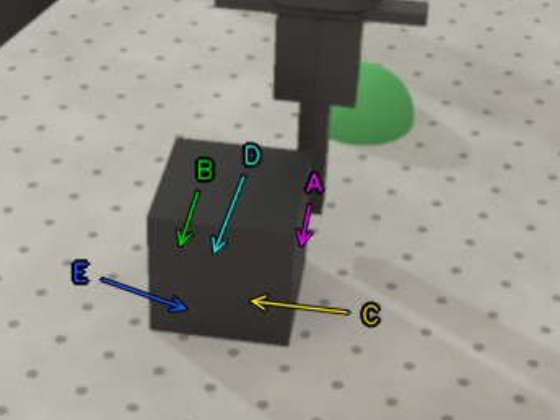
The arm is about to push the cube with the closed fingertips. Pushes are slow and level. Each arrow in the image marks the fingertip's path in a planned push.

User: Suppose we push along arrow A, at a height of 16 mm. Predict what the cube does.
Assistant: It slides, and turns clockwise by about 15° (seen from above).
